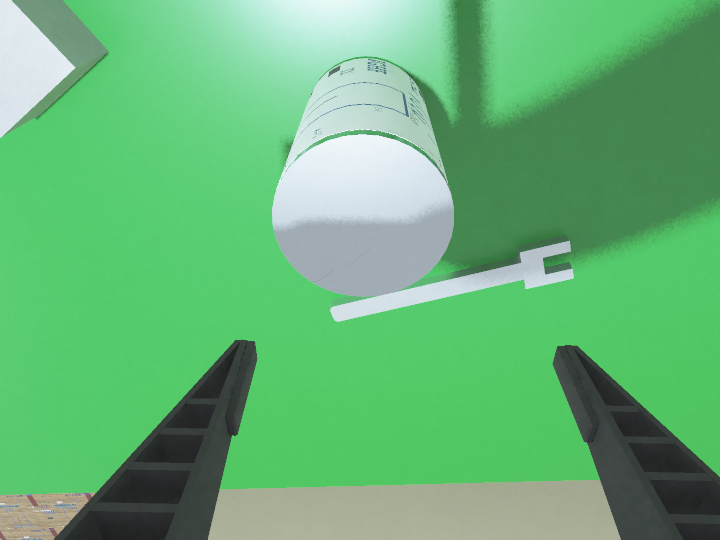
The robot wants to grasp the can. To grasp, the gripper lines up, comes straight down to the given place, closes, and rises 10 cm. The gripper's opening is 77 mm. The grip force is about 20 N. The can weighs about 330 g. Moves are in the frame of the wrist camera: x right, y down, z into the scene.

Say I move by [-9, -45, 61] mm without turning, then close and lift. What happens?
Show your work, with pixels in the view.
Open fingertips: [264, 204] and [469, 207]
Their height above the table: 113 mm
Way in: clear.
The fingers overlap it by 9 mm from their tips.
Width at the pads: 65 mm
Once gripped, the pads press on it head-on.
Weight: about 330 g
Center of mass: [364, 160], 3 mm horizontally from the middle of where it's gripped
The pads can hold that.
Answer: It's held firmly, and lifts cleanly.
